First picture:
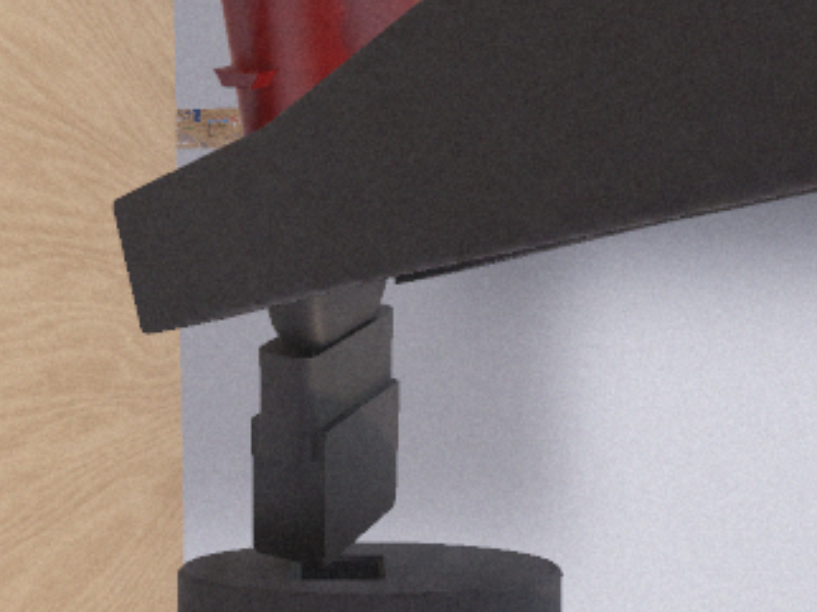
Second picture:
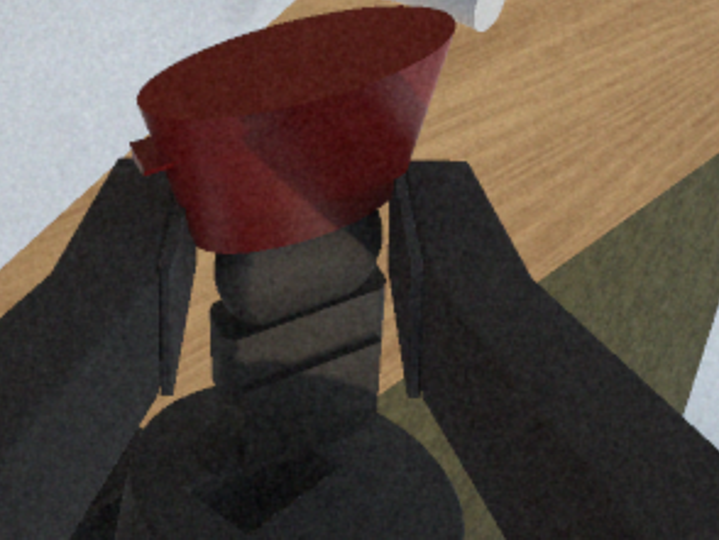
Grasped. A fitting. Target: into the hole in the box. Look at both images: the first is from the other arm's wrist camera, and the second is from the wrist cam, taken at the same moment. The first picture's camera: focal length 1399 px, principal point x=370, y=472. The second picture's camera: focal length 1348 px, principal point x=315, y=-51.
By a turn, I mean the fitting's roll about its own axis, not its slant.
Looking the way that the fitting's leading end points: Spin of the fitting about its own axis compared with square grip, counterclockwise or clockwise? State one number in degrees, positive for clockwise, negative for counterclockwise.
-26
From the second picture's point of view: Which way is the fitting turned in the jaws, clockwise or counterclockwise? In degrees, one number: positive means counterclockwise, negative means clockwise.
26
